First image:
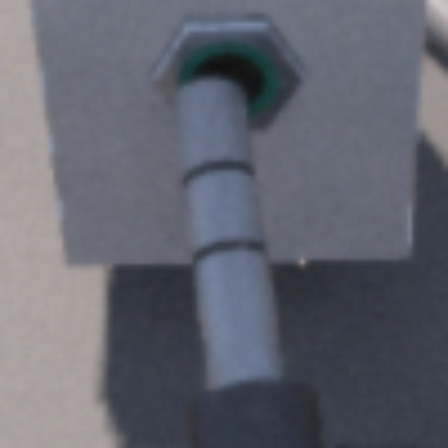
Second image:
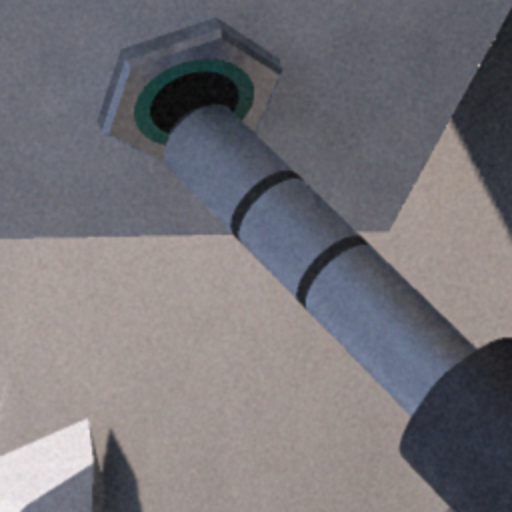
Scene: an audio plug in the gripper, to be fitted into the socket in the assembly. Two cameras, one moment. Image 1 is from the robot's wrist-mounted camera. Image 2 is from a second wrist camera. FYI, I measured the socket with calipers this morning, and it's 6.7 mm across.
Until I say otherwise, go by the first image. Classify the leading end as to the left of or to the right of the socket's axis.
left

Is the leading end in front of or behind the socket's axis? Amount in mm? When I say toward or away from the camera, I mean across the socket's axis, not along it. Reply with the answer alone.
behind, 0.1 mm

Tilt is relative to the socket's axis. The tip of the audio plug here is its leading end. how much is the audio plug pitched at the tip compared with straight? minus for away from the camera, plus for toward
+20°

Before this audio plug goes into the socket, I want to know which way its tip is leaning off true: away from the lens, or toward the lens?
Toward the lens

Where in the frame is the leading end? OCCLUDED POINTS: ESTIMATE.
[206, 89]

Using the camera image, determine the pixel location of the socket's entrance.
[228, 82]

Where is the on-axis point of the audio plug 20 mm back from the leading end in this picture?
[235, 293]

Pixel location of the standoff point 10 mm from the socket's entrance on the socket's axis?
[228, 155]

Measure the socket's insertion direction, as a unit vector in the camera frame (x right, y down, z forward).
[-0.02, -0.70, 0.71]

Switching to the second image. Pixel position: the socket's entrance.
[194, 104]

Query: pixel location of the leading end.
[192, 131]

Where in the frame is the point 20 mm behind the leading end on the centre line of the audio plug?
[364, 303]

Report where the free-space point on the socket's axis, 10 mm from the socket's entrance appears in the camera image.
[232, 203]

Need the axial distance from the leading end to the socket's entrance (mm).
0.9 mm

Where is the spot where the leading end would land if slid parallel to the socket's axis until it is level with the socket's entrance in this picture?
[188, 122]

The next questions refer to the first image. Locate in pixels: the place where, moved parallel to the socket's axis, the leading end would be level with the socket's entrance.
[206, 83]
